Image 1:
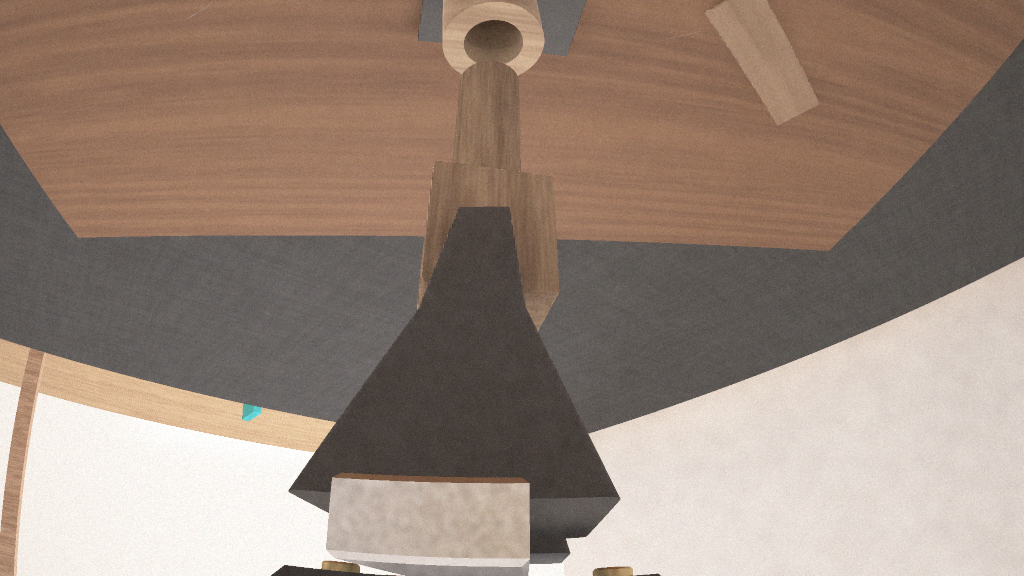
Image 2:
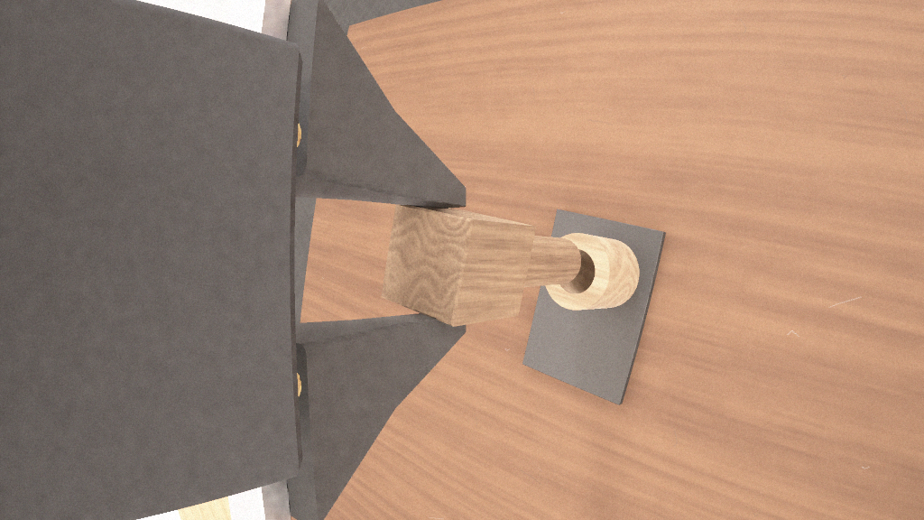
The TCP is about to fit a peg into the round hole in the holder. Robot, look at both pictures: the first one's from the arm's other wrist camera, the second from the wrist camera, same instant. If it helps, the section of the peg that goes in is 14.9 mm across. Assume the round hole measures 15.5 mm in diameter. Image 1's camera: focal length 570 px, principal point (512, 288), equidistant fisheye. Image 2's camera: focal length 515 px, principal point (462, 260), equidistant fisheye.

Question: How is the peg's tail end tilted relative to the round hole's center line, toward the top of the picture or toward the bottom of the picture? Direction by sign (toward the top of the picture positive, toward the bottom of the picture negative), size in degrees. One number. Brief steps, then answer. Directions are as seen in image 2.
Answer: Leading end at (560, 260)
50 mm back along its center line: (465, 261)
If it were straight, that would be at (453, 251)
The difference has a component of 8.8 px toward the bottom of the picture
At about 4.1 px/mm, that's 8.8 / 4.1 = 2.1 mm
Its tail end leans asin(2.1 / 50) = 2° that way, so its leading end points toward the top of the picture
Answer: -2
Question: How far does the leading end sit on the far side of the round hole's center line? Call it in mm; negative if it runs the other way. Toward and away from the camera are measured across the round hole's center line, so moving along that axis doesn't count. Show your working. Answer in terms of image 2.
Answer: Image 2: leading end at (560, 260), round hole at (575, 271)
Image 1: leading end at (489, 84), round hole at (493, 43)
Let g be the gap along the axis, d the offset away from image 2's camera, and s the offset downward in image 2
s ≈ -3.1 mm
In image 2 it looks 5.0 mm out along the axis: 0.5 g + 0.87 d + 0.02 s = 5.0
In image 1 it looks -1.9 mm across the axis (right is positive): 1.0 d + 0.09 s = -1.9
Solving: g = 12.9 mm, d = -1.6 mm
Answer: -1.6
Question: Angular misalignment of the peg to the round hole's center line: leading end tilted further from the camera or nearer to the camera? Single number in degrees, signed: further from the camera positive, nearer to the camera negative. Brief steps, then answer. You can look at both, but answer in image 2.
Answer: If it were straight, the peg would be seen about 32° from end-on
It's seen about 27° from end-on
Its tail end leans 32 - 27 = 5° nearer to the camera, so its leading end points further from the camera
Answer: +5
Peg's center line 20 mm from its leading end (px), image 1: (487, 139)
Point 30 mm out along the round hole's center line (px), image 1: (501, 122)
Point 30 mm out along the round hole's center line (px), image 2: (525, 268)
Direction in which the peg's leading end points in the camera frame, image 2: [0.62, 0.00, 0.79]
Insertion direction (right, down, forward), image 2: [0.68, 0.05, 0.74]
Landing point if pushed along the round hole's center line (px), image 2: (580, 262)
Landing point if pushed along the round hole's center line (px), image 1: (487, 53)
